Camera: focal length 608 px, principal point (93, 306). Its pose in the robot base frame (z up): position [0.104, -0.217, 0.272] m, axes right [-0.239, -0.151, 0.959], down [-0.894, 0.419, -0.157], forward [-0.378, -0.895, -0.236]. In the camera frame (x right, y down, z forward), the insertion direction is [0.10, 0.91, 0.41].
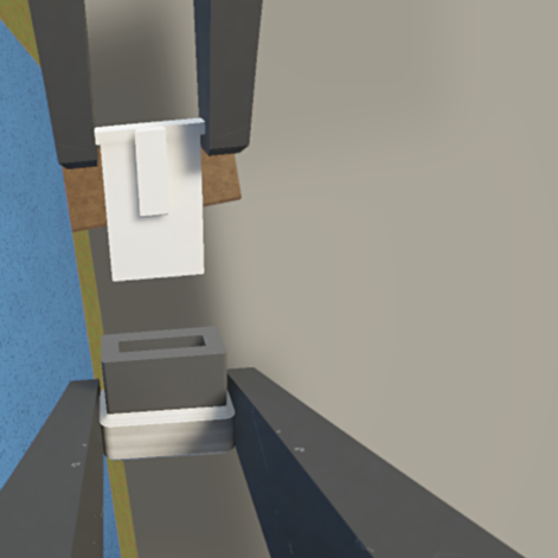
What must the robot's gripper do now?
It's lined up and straight, so push it straight in.

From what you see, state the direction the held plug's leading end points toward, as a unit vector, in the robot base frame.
[-0.99, 0.00, -0.15]

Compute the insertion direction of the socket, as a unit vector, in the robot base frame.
[-0.99, 0.00, -0.15]

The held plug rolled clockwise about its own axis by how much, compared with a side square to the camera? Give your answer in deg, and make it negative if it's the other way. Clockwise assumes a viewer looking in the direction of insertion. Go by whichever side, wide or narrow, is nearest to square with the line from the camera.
-3

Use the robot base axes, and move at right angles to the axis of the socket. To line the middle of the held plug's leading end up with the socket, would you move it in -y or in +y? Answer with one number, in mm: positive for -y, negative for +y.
0

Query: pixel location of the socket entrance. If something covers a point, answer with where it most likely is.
(161, 343)

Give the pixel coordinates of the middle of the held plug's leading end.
(157, 274)

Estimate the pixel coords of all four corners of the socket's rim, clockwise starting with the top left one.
(118, 341), (202, 334), (206, 345), (118, 352)

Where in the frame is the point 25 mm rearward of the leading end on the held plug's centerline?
(149, 141)

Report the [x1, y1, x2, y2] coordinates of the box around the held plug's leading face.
[112, 266, 203, 282]

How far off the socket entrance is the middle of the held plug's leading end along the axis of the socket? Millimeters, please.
15 mm

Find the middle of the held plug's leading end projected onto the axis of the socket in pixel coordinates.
(157, 274)

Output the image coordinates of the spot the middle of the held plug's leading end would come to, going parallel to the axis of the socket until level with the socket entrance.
(161, 343)

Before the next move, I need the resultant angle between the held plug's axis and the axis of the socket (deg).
0°
